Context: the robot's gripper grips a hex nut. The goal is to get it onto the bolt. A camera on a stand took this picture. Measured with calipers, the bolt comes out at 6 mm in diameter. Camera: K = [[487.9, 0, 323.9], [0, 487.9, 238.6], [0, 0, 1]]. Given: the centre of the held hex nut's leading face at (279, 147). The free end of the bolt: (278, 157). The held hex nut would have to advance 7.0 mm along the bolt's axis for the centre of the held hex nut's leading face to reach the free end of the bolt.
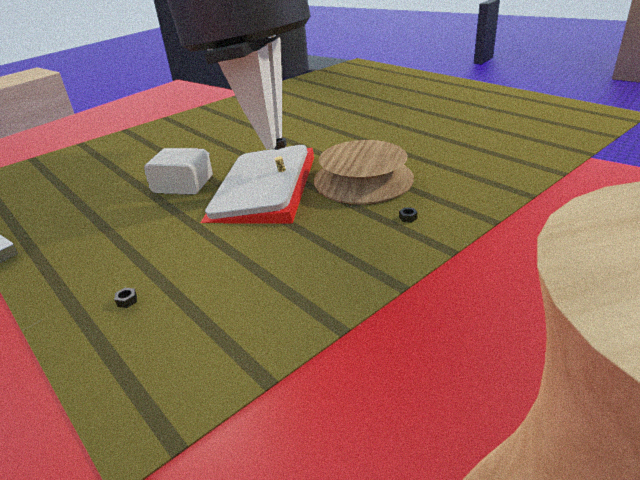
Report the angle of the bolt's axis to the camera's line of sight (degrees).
69 degrees
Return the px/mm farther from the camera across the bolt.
0.5
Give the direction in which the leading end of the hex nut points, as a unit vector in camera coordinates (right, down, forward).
[0.19, 0.87, 0.46]
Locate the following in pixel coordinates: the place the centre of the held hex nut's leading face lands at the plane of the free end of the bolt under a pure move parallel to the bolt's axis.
(282, 156)
